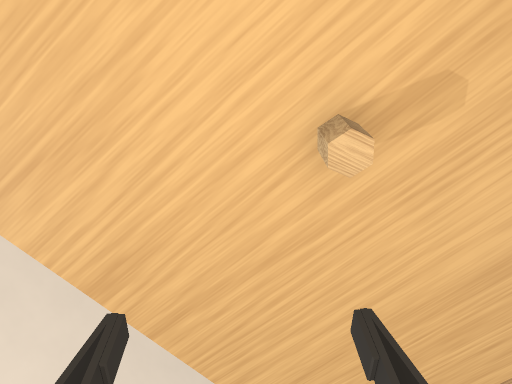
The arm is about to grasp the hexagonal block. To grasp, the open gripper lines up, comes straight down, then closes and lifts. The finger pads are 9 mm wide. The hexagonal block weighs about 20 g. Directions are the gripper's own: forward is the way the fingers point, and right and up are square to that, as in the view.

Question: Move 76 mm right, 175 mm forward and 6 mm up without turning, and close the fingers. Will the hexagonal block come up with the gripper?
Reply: Yes.

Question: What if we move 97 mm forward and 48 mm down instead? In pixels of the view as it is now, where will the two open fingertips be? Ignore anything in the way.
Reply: (182, 259) and (298, 257)

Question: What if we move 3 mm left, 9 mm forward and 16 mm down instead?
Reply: (132, 339) and (330, 334)

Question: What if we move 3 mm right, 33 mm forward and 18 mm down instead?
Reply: (163, 294) and (331, 291)

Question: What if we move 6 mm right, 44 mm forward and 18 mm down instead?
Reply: (173, 277) and (331, 275)

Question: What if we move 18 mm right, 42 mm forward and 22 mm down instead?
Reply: (202, 286) and (359, 283)

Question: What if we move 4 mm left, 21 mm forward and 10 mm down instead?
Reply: (135, 301) and (323, 298)
